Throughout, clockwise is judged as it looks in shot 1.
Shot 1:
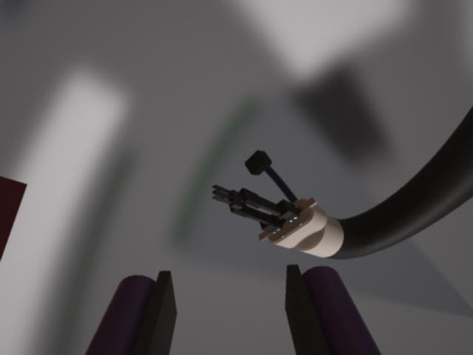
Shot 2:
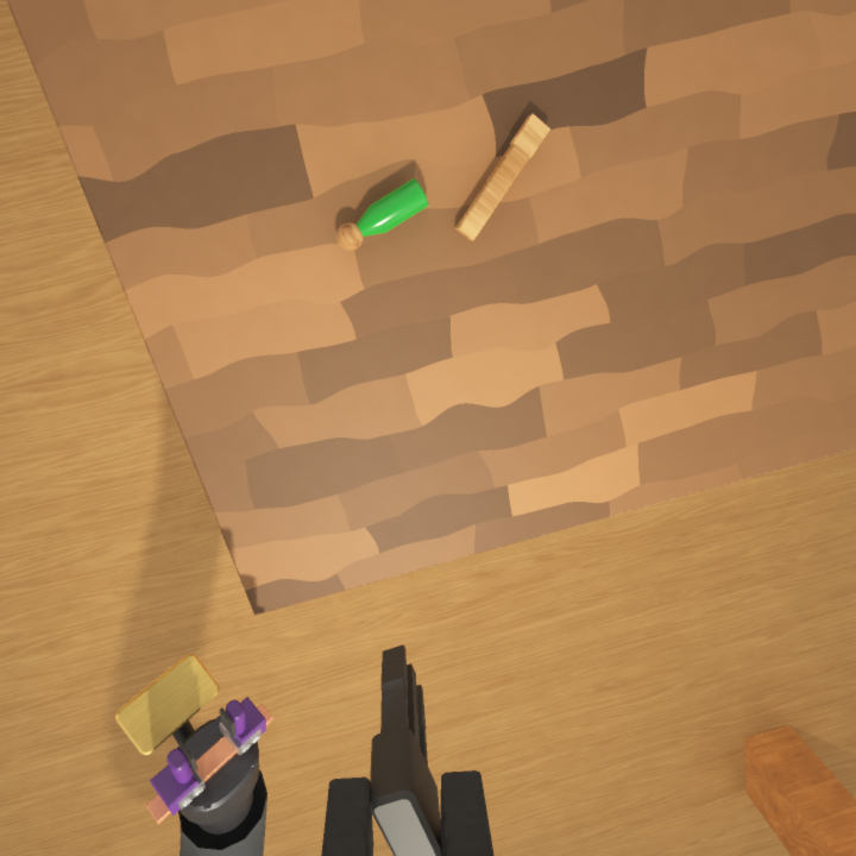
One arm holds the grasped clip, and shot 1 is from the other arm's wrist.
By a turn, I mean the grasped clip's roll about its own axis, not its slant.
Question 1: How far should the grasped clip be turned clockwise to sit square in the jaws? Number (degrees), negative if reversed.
-18

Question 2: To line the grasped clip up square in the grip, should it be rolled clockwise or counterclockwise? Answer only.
counterclockwise
